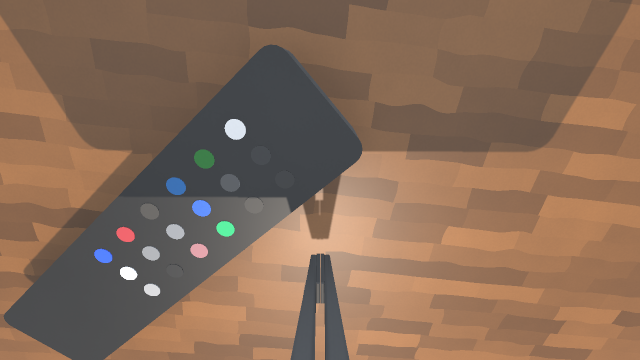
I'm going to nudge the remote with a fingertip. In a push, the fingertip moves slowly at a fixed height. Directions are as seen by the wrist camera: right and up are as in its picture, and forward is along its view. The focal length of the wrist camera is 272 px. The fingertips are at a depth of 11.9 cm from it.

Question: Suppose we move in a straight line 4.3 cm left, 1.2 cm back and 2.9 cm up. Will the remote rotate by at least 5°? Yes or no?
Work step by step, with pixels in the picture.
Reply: The push goes from (320, 262) to (210, 197).
In the picture, it goes mostly left.
The center of mass is at (169, 234). Projected to the push's height, it's at (164, 240).
The push's line passes above the center of mass.
Pushing left, above the center of mass, turns it counterclockwise.
Answer: Yes
